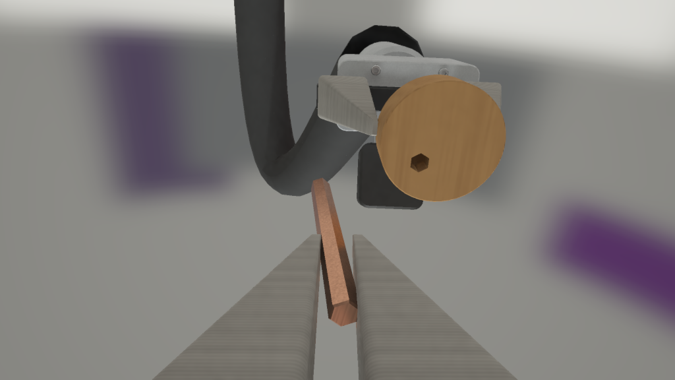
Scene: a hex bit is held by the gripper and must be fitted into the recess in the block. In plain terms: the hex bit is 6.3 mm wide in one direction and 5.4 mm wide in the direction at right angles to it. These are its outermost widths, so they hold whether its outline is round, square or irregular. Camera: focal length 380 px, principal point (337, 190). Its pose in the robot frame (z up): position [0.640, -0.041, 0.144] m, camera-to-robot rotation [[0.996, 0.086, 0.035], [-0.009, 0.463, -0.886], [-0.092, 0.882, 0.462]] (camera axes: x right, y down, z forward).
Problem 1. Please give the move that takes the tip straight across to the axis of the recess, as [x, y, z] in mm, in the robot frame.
[33.3, -0.6, -7.7]

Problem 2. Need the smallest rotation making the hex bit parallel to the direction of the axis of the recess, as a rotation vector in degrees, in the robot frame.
[0, 1, 7]

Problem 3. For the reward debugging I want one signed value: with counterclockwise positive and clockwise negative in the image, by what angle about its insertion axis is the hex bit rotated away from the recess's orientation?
-12°

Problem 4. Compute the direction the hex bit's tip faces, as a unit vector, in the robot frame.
[-0.12, -0.99, 0.08]

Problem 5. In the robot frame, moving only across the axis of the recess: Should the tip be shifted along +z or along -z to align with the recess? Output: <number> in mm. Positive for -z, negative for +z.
+7.7

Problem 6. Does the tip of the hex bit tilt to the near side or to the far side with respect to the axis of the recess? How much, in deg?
2 deg to the near side

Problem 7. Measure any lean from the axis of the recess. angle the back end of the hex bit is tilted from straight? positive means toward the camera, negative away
-2°

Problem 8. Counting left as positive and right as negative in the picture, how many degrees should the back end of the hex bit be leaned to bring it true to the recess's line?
7°
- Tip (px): (320, 186)
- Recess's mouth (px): (419, 162)
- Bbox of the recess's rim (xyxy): [410, 153, 429, 171]
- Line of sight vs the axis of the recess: 23 deg
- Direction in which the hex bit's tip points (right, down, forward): [-0.12, -0.40, 0.91]
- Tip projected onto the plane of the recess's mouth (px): (321, 175)
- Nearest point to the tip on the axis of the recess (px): (425, 172)
